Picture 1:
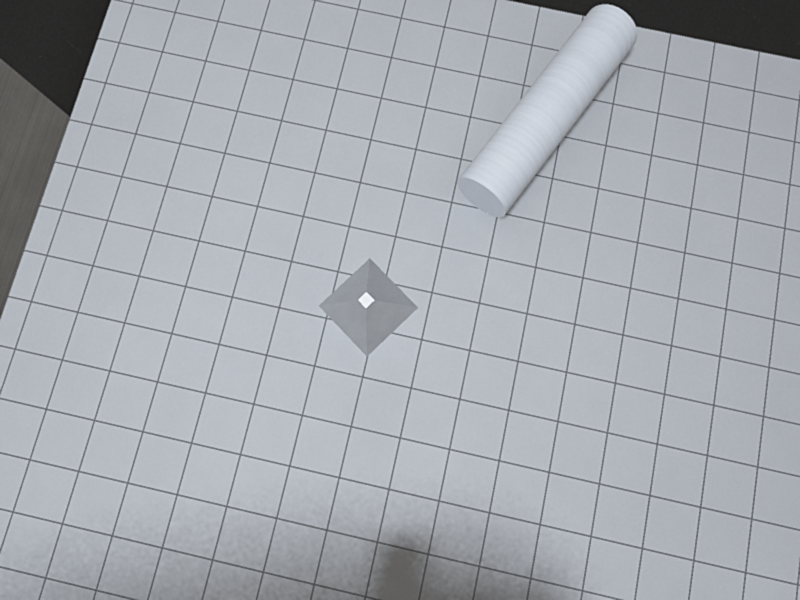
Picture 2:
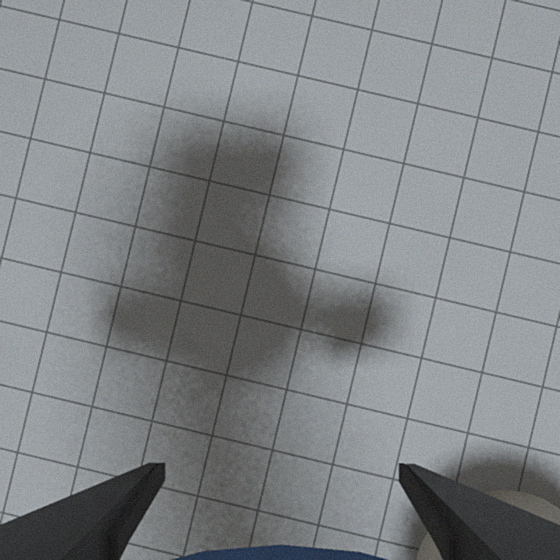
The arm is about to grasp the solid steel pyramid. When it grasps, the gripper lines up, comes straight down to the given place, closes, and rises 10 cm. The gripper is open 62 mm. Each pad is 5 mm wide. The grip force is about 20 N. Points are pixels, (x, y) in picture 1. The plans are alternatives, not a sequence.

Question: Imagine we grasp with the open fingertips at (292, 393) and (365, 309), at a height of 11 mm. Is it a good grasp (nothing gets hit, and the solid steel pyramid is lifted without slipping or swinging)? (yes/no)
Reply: no

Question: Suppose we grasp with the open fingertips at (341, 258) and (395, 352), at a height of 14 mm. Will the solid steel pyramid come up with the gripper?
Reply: No
